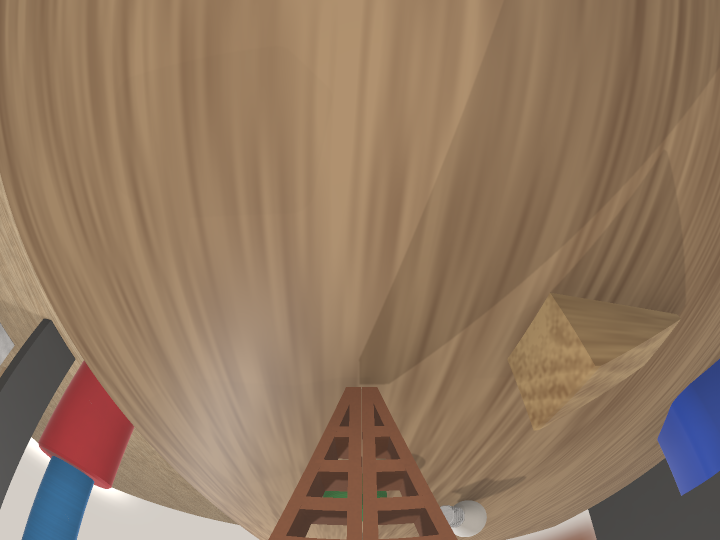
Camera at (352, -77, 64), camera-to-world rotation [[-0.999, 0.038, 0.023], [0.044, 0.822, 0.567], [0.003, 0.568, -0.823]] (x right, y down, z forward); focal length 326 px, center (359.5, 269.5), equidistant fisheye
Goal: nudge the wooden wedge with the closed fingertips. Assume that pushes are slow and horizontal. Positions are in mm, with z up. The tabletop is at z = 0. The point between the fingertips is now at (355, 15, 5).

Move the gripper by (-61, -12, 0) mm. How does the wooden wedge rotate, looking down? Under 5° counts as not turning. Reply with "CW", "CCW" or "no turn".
no turn
